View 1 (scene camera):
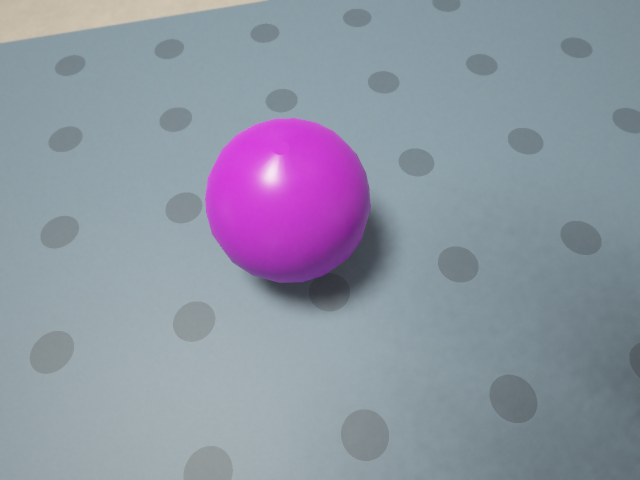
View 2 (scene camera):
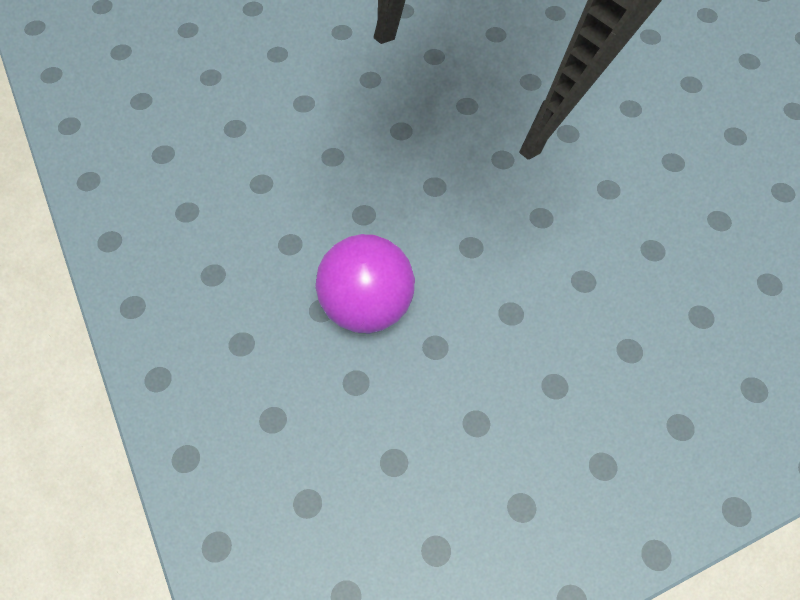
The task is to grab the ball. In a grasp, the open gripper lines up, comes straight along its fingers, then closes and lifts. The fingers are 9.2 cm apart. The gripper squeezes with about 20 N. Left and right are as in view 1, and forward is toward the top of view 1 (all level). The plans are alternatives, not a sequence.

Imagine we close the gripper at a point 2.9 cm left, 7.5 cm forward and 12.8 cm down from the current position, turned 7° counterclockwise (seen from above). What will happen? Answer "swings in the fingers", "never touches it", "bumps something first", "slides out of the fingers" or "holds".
slides out of the fingers

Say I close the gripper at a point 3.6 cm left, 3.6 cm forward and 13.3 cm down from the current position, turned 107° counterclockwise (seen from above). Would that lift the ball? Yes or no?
No

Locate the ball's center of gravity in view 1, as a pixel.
[288, 201]

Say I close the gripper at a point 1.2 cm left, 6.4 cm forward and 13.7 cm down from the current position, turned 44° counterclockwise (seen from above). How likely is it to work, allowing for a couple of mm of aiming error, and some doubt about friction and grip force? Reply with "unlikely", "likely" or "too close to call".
likely

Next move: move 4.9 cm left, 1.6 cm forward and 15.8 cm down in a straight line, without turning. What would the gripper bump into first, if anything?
The ball

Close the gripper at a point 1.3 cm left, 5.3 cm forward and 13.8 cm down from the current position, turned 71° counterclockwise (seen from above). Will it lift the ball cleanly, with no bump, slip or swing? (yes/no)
yes

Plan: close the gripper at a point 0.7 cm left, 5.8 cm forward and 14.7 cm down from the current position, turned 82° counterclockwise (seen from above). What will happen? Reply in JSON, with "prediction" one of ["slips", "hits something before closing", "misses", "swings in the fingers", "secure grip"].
{"prediction": "secure grip"}

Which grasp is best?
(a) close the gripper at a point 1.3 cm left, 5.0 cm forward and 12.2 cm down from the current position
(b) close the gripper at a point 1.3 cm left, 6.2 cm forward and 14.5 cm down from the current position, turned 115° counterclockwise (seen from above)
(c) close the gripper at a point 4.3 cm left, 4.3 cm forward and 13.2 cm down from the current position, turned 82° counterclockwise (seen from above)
(b)

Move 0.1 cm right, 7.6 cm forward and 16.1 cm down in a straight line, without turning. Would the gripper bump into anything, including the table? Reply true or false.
true

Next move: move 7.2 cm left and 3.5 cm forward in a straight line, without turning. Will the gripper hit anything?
No
